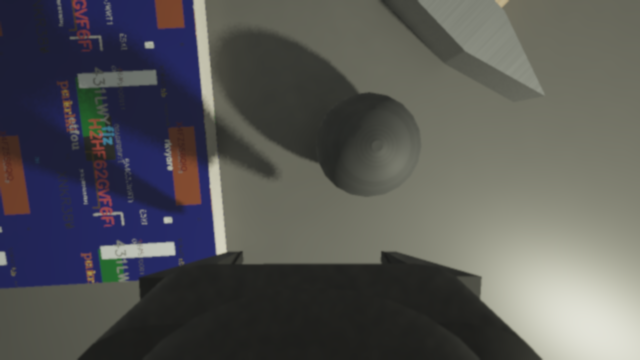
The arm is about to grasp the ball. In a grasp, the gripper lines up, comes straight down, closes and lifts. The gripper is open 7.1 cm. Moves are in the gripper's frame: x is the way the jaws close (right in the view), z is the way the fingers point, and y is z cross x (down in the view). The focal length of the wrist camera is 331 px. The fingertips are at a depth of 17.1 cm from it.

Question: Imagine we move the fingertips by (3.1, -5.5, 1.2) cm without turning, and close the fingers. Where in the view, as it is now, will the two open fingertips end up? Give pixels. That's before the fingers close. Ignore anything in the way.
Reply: (304, 148) and (436, 149)

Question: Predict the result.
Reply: It's held firmly, and lifts cleanly.

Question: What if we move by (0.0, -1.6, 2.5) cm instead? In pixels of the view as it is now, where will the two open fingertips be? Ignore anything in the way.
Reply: (251, 215) and (372, 215)

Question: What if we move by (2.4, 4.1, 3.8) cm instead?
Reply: (293, 297) and (403, 297)
